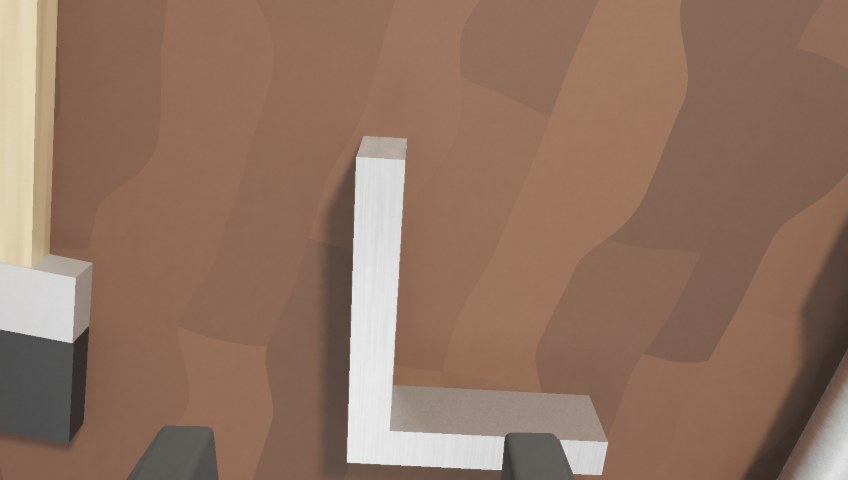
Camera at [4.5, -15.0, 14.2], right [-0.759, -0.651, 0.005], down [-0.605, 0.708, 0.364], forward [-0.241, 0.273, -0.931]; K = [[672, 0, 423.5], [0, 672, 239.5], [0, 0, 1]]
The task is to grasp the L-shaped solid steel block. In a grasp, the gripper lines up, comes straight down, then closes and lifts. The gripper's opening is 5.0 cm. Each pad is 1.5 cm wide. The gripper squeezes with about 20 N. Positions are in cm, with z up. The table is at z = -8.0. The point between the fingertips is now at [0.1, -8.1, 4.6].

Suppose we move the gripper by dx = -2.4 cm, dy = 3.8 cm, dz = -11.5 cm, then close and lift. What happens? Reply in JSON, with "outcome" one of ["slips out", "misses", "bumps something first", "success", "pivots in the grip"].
{"outcome": "success"}

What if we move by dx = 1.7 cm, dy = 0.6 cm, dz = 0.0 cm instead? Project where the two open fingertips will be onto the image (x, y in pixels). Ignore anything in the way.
[117, 437] and [406, 443]

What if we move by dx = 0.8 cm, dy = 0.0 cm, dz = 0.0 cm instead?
[181, 444] and [469, 449]
